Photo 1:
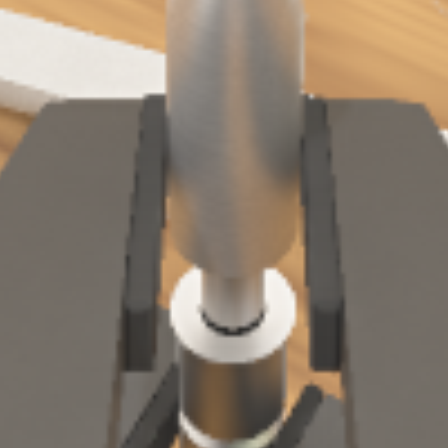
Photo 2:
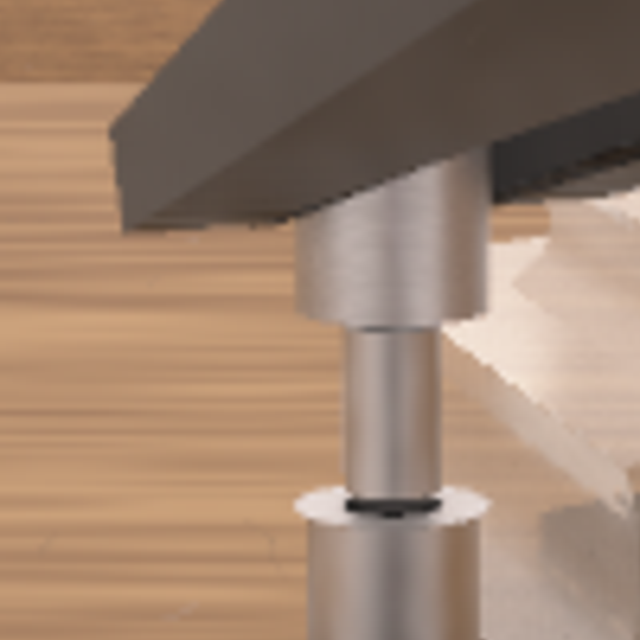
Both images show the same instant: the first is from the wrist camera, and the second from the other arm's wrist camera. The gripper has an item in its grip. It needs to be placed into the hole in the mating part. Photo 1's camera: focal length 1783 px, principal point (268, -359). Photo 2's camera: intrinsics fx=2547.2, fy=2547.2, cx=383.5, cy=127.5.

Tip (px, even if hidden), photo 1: (233, 307)
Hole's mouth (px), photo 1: (233, 308)
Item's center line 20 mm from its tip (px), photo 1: (234, 149)
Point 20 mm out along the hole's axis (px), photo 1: (234, 150)
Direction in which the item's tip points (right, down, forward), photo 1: [-0.02, 0.84, 0.53]
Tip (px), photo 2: (392, 503)
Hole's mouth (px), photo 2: (392, 505)
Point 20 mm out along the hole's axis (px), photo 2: (391, 153)
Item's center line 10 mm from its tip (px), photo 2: (392, 327)
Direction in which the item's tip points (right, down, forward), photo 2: [0.00, 1.00, 0.09]
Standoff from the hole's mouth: 0 mm
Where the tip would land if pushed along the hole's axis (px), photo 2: (392, 505)
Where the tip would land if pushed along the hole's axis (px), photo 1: (233, 308)
